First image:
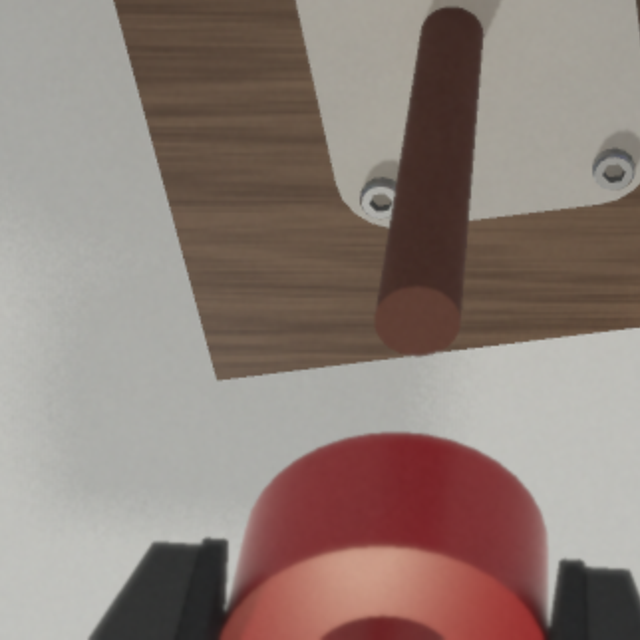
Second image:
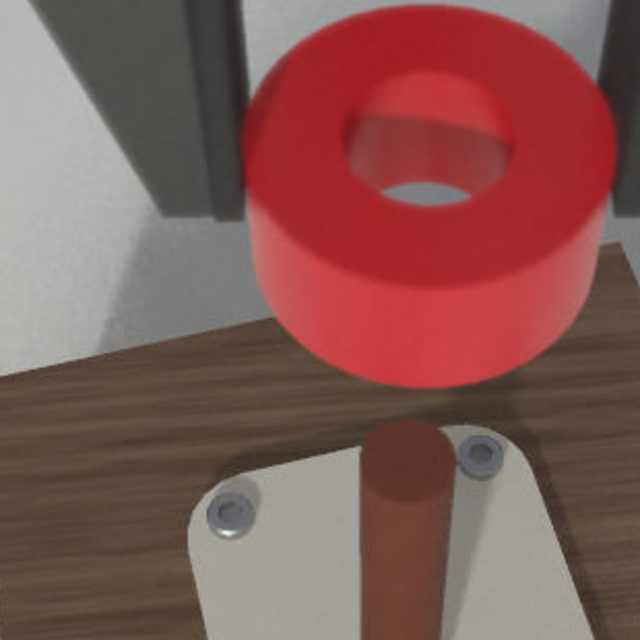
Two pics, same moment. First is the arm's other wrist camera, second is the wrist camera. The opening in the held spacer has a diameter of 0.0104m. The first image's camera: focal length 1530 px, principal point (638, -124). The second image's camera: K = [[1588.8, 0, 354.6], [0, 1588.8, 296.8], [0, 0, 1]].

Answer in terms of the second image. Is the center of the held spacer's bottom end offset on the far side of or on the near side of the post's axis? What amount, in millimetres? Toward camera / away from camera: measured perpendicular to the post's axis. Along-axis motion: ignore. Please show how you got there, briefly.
The second image: leading end at (423, 244), post at (407, 460)
The first image: leading end at (397, 547), post at (417, 321)
Let g be the gap along the axis, d the offset away from the second image's camera, and s the offset to the right in the second image
s ≈ 0.5 mm
In the second image it looks 14.0 mm out along the axis: 0.49 g + 0.87 d = 14.0
In the first image it looks 16.0 mm out along the axis: 0.62 g - 0.78 d + 0.04 s = 16.0
Solving: g = 26.9 mm, d = 0.9 mm
=> far side, 0.9 mm
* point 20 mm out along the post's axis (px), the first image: (397, 487)
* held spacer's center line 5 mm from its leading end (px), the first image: (391, 603)
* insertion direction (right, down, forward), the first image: [-0.06, -0.38, 0.92]
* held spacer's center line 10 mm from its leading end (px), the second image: (428, 144)
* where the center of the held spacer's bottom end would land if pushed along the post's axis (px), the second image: (414, 449)
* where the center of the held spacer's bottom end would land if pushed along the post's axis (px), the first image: (424, 313)
